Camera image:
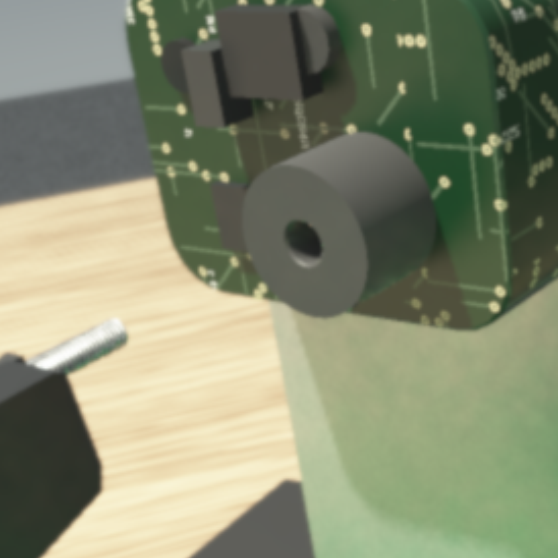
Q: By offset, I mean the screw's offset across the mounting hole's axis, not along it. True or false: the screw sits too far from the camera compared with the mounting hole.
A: True
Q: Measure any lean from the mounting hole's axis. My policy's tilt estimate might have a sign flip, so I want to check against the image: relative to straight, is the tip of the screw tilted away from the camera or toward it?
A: The tip is tilted away from the camera.
